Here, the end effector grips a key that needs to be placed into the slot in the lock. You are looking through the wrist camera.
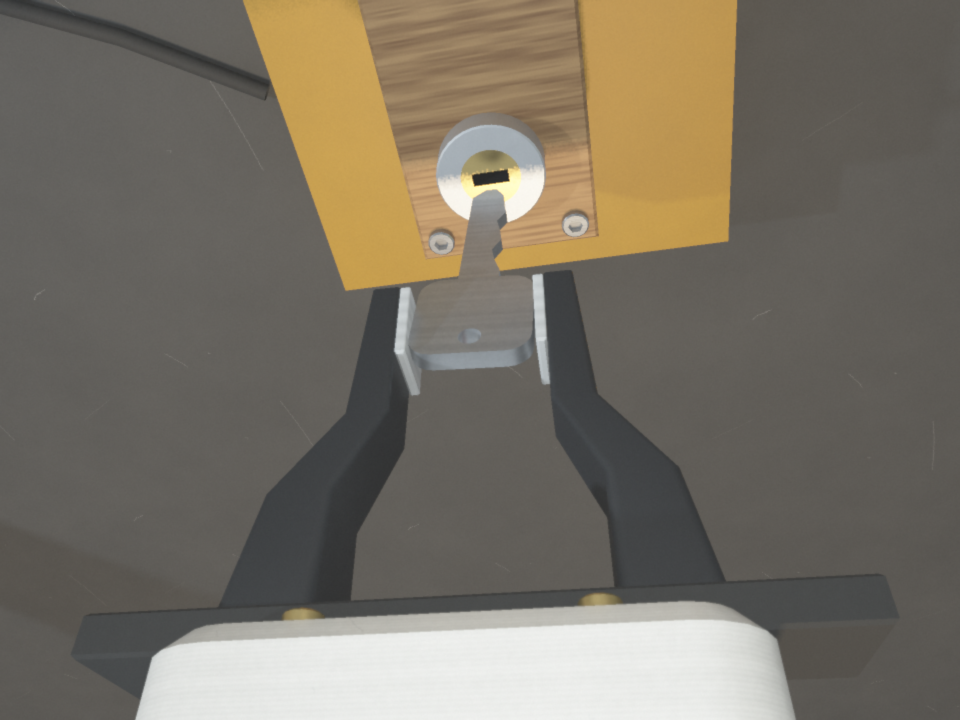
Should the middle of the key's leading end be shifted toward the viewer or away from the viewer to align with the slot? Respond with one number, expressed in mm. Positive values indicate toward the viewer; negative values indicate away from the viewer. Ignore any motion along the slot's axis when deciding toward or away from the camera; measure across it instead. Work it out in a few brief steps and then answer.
Tip at (492, 194), slot at (490, 178)
Gap along the axis ≈ 9.0 mm
Pushed straight in, it lands at (493, 174)
Its miss has a component of 3.3 px toward the viewer
Scale that way ≈ 4.01 px/mm
Offset = 3.3 / 4.01 = 0.8 mm
=> -0.8
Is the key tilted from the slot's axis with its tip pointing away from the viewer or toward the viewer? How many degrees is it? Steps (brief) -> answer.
If it were straight, the key would be seen about 29° from end-on
It's seen about 29° from end-on
Its back end leans 29 - 29 = 0°
=> 0 deg
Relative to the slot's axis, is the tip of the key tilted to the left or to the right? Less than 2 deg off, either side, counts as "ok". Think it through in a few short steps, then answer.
Tip at (492, 194)
50 mm back along its center line: (471, 341)
If it were straight, that would be at (486, 339)
The difference has a component of 15.3 px to the left
At about 5.9 px/mm, that's 15.3 / 5.9 = 2.6 mm
Its back end leans asin(2.6 / 50) = 3° that way, so its tip points to the right
=> right
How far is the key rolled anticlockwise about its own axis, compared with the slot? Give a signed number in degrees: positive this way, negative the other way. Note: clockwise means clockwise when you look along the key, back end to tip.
-2
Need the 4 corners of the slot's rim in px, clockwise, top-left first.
(471, 174), (508, 169), (510, 181), (473, 186)
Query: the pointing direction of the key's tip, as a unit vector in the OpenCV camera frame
[0.09, -0.66, 0.75]
